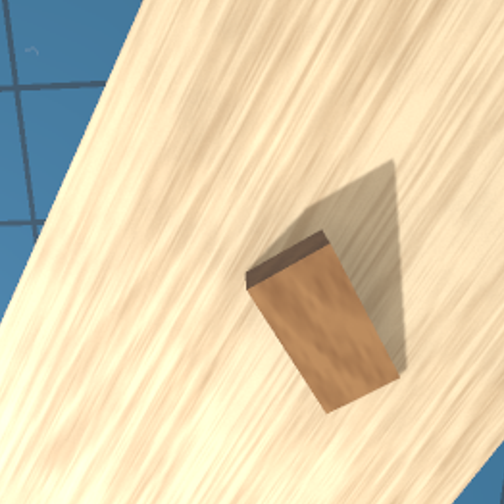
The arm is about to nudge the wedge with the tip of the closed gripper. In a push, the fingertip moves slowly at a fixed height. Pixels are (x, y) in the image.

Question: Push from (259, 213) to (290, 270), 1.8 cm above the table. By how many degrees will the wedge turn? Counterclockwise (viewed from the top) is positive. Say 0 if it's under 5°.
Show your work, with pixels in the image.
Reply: In the image, it goes mostly down.
The center of mass is at (315, 312). Projected to the push's height, it's at (318, 320).
The push's line passes through the center of mass.
Pushing down, through the center of mass, slides it with almost no turn.
Answer: 0
